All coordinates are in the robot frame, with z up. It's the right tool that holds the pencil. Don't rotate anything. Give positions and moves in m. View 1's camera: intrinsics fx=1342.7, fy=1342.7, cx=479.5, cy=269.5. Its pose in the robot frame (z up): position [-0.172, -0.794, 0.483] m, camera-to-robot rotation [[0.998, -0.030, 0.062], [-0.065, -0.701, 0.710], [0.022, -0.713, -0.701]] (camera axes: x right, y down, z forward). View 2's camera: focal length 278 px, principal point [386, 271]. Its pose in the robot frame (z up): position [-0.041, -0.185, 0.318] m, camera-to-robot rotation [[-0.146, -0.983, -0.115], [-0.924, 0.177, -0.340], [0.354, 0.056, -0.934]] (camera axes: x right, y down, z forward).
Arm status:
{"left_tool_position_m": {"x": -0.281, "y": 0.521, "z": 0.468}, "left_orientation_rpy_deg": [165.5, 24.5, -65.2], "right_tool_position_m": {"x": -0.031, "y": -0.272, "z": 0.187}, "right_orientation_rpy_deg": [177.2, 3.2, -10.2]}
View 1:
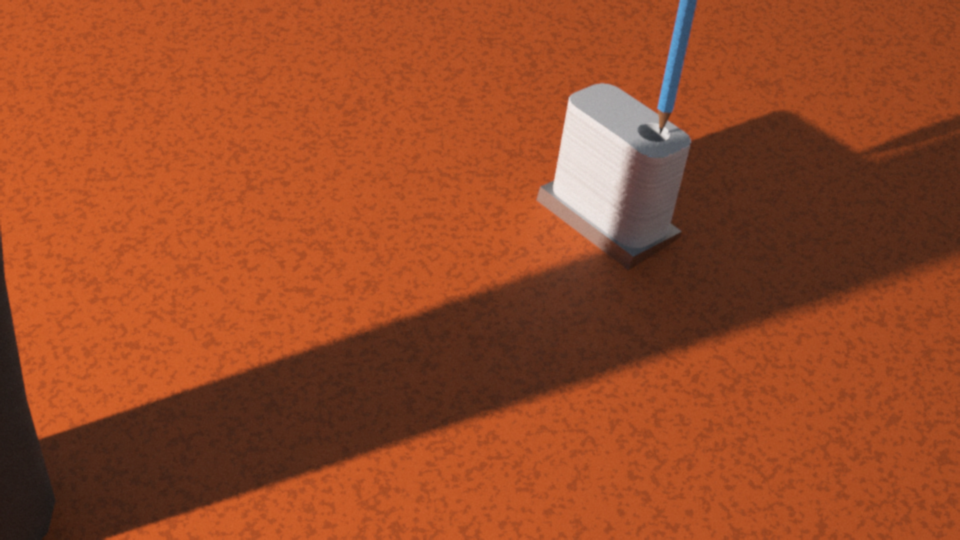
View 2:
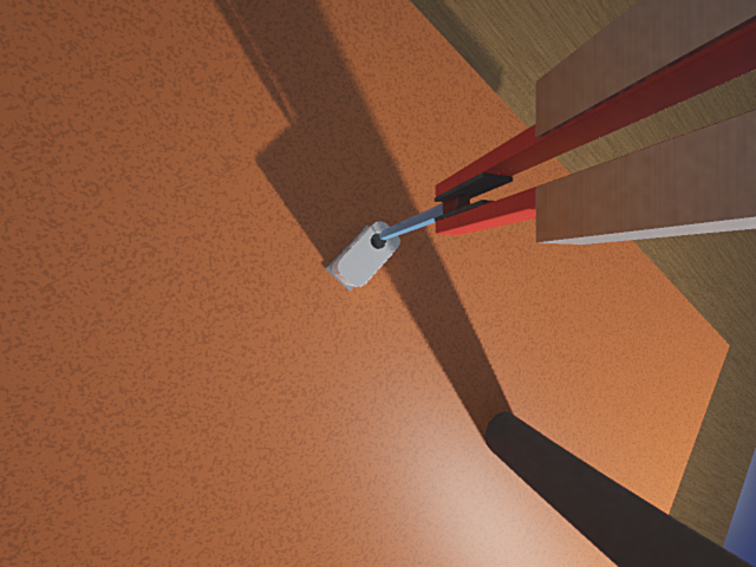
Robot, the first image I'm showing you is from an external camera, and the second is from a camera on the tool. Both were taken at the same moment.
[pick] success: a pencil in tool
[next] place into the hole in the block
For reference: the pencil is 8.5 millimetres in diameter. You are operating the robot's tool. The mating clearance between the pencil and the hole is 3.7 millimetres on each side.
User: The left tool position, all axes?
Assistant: {"x": -0.281, "y": 0.521, "z": 0.468}

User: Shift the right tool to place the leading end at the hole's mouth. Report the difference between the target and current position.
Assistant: {"x": -0.003, "y": 0.001, "z": 0.000}

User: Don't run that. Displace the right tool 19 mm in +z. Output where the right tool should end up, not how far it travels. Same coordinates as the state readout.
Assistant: {"x": -0.031, "y": -0.272, "z": 0.206}
